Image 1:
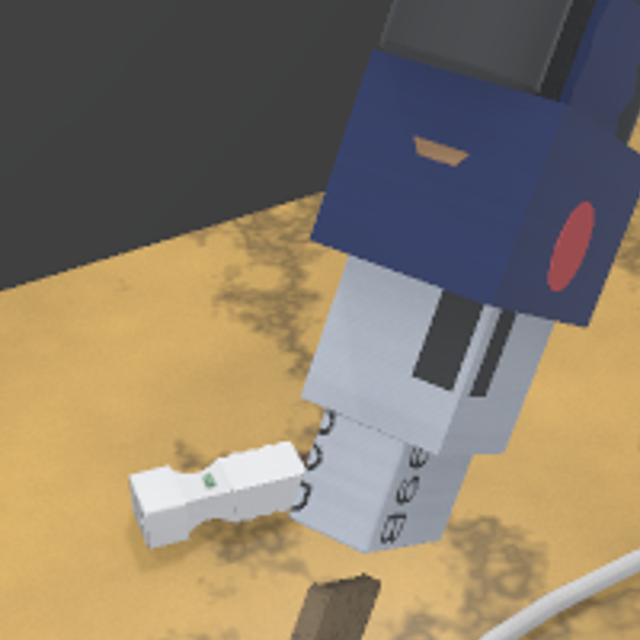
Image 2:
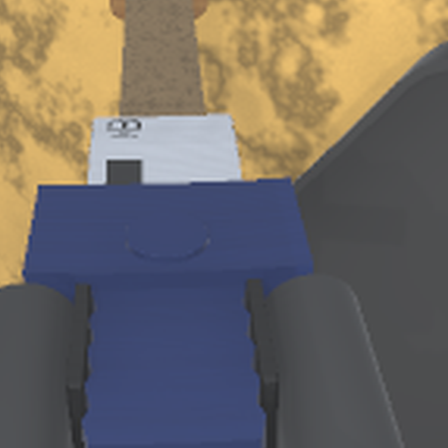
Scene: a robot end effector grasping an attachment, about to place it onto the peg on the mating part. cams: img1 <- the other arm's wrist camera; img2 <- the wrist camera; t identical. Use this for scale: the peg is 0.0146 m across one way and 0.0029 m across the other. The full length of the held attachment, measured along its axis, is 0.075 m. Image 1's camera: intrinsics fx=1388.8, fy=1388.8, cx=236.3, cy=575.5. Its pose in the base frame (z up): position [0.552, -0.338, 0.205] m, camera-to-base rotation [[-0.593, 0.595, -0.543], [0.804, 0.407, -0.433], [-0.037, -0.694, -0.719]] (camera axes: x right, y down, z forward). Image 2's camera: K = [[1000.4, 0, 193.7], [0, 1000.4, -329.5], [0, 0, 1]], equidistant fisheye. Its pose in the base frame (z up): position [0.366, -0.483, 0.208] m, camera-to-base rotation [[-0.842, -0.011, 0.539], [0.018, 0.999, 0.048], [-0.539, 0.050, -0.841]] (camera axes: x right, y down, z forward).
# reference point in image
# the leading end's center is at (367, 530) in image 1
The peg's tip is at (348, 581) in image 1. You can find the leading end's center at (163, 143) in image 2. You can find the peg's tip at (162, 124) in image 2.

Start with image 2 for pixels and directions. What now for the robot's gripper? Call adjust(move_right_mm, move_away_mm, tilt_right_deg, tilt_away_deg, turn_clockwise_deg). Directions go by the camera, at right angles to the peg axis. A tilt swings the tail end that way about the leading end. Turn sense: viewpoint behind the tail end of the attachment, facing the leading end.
adjust(0.0, 0.0, 0, 0, 0)

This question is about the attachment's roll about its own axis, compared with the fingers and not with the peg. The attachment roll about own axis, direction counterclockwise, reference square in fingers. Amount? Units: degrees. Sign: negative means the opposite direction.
0.0

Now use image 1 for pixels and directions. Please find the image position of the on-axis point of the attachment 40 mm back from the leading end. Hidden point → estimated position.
(488, 199)

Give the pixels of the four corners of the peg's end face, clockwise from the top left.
(311, 582), (364, 572), (382, 581), (330, 592)

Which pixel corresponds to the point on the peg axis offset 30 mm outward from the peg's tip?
(435, 343)

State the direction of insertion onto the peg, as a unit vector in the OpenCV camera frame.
[-0.31, 0.91, 0.28]

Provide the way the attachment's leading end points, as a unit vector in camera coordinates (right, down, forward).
[-0.31, 0.91, 0.28]

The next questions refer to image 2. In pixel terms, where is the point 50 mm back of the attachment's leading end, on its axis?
(170, 341)

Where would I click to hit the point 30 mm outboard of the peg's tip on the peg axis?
(166, 222)

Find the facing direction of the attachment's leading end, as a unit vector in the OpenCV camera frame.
[-0.04, -0.05, 1.00]

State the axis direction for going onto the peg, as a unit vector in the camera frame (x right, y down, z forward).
[-0.04, -0.05, 1.00]

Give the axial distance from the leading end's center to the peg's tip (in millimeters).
7 mm

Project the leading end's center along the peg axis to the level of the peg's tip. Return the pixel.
(162, 124)

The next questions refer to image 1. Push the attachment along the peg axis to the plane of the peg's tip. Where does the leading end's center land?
(348, 581)
